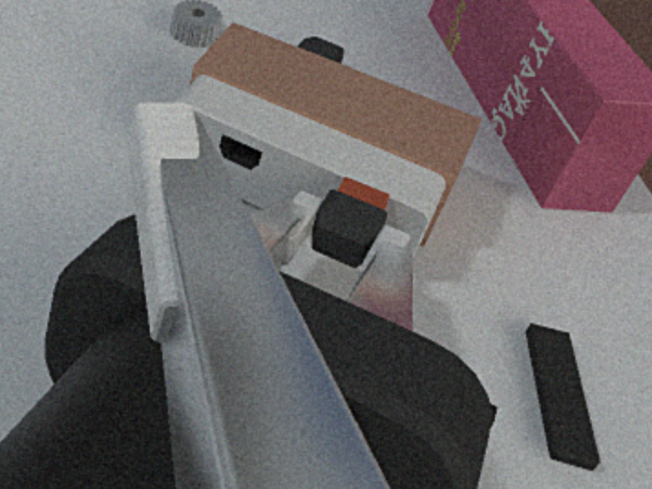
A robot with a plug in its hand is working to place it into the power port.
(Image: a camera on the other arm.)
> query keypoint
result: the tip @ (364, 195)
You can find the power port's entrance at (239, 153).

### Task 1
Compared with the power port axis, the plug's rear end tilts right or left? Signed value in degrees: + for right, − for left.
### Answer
0
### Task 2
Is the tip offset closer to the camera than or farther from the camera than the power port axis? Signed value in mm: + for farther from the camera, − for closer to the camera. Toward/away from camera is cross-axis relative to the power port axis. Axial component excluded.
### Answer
-13
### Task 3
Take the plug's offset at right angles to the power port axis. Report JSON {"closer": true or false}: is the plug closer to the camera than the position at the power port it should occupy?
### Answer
{"closer": true}
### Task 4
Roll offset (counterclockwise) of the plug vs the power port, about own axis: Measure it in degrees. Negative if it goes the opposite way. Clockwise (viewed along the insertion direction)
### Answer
4
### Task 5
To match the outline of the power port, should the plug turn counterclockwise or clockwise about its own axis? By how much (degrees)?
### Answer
4° clockwise
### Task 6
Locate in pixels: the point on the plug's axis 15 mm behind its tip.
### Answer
(349, 223)
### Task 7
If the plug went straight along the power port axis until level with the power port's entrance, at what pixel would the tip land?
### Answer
(364, 195)
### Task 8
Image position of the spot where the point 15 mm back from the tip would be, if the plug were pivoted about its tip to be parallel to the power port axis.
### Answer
(349, 223)
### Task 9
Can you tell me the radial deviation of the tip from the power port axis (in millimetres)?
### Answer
42
